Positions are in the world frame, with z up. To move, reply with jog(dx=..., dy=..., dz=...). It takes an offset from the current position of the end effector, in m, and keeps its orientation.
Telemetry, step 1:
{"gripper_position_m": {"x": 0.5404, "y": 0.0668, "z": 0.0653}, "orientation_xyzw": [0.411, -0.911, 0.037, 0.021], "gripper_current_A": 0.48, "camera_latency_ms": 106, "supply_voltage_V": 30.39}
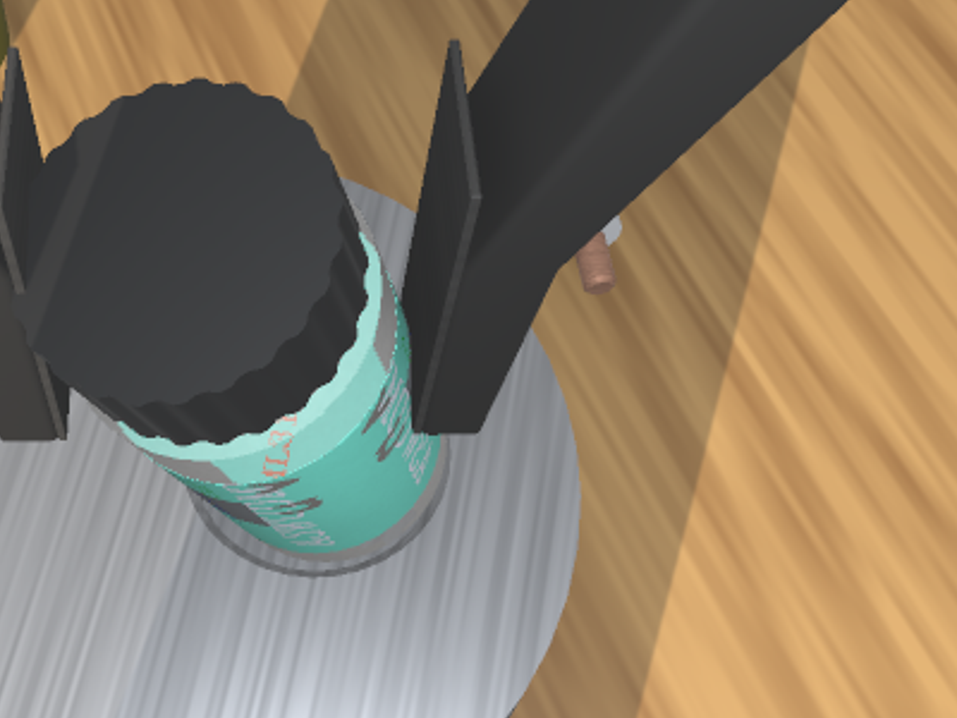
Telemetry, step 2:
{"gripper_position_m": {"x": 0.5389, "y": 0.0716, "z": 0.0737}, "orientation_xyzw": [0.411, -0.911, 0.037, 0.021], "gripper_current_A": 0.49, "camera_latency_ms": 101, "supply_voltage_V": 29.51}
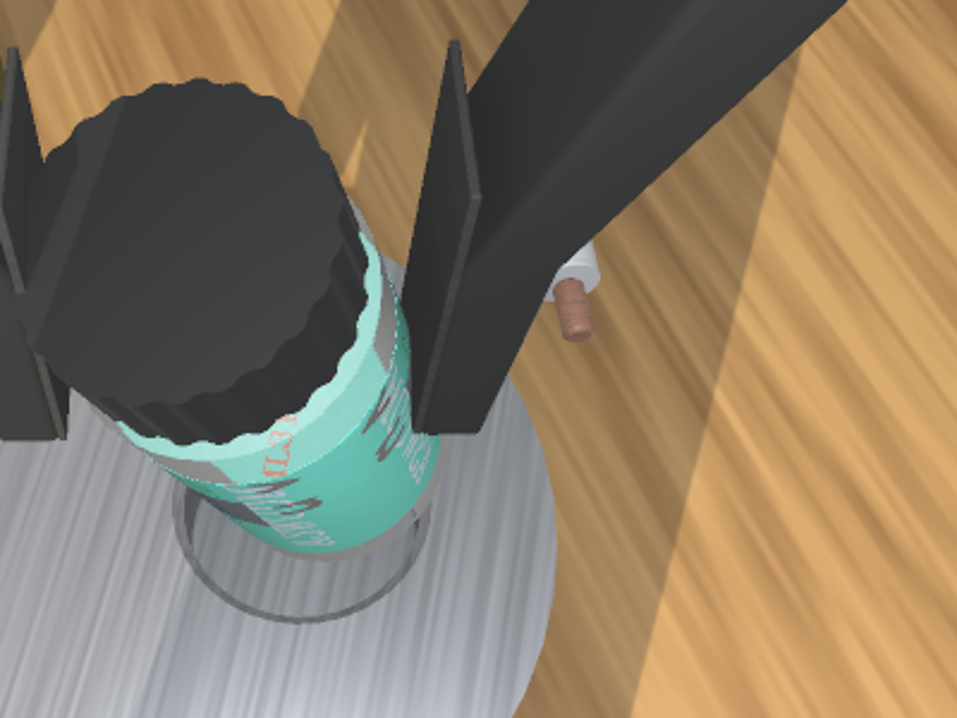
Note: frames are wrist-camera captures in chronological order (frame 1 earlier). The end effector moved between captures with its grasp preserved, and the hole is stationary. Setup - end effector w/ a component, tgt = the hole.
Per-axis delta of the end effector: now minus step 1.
{"x": -0.0015, "y": 0.0048, "z": 0.0084}

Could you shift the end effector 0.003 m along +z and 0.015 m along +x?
jog(dx=0.0150, dy=0.0000, dz=0.0030)
